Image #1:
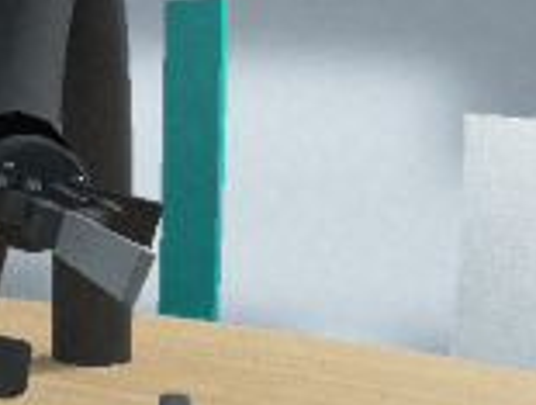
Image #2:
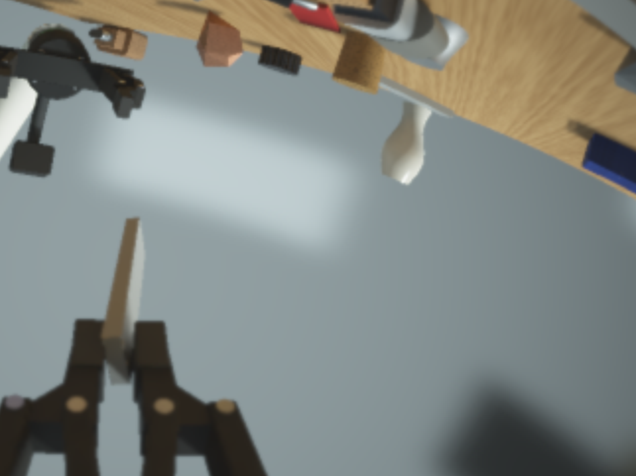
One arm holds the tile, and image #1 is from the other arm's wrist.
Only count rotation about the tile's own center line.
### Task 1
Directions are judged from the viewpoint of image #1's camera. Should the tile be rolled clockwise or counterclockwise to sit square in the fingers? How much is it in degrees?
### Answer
counterclockwise, 10°

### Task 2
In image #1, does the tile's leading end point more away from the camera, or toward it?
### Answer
toward

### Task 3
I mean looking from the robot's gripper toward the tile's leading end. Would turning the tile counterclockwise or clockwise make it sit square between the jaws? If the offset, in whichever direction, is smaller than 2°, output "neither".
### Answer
clockwise

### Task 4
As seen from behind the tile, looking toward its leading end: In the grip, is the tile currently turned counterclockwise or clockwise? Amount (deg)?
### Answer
counterclockwise, 10°
